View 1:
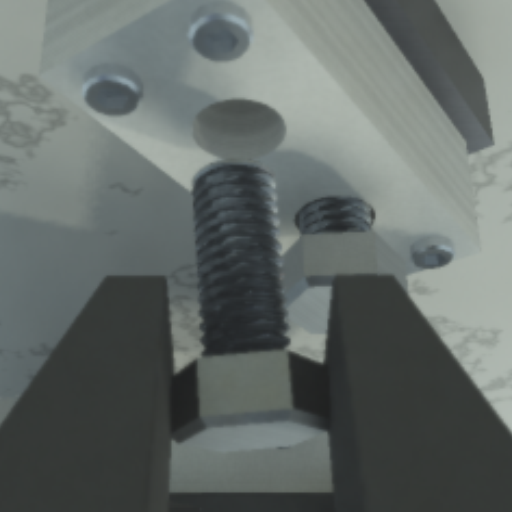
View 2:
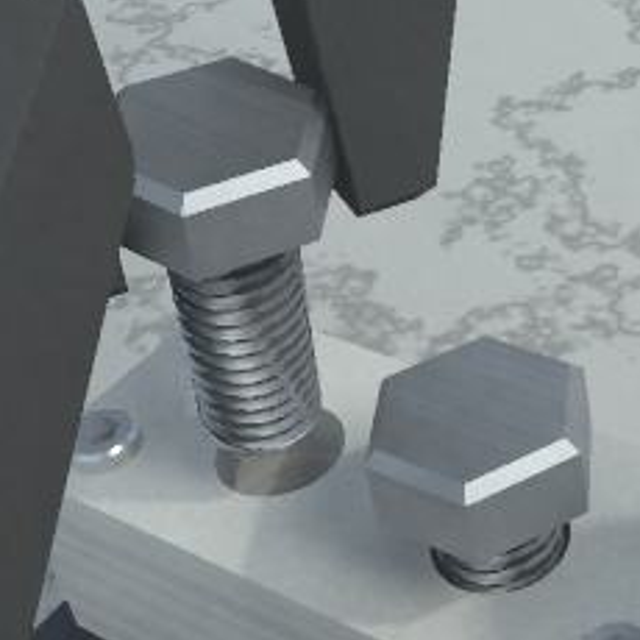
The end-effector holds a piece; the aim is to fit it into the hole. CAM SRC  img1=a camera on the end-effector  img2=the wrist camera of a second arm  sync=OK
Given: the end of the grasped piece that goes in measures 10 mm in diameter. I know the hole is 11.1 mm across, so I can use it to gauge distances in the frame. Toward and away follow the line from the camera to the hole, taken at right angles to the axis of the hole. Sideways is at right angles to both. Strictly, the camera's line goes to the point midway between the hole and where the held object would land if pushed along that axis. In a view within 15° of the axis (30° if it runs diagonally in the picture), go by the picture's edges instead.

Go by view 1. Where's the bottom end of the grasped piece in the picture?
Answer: (233, 178)
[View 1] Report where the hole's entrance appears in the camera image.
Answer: (238, 131)
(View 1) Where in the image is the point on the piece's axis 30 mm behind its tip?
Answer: (252, 433)
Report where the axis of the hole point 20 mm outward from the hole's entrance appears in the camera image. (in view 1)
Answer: (240, 281)
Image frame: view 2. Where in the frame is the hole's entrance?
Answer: (280, 448)
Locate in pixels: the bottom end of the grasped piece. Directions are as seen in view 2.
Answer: (262, 412)
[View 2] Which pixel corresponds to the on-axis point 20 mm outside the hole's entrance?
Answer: (227, 263)
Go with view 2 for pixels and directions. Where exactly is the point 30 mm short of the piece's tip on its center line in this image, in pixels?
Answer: (210, 126)
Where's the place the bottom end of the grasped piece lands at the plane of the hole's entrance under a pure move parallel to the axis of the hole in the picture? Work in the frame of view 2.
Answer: (276, 461)
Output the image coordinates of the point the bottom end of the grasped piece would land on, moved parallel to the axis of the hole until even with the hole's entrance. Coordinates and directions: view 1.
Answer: (233, 138)
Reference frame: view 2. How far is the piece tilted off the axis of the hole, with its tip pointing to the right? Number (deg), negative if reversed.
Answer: -4
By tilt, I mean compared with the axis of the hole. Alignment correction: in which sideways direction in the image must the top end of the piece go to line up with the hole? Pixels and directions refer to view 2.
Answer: Left
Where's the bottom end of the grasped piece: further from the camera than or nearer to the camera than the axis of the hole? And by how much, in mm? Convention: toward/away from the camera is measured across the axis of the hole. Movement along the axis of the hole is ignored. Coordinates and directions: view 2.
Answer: Nearer, 1.5 mm
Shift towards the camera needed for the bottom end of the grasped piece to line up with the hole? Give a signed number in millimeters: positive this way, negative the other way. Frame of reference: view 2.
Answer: -1.5
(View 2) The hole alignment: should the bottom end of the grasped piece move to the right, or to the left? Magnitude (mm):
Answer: Right, 0.6 mm
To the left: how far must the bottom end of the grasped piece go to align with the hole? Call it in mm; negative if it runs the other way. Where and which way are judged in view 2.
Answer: -0.6
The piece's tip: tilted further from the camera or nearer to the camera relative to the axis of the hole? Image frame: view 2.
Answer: Further
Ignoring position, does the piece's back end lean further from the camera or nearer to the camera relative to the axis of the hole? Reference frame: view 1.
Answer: Further
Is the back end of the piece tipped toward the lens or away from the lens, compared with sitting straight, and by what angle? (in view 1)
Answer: Away from the lens, 7°
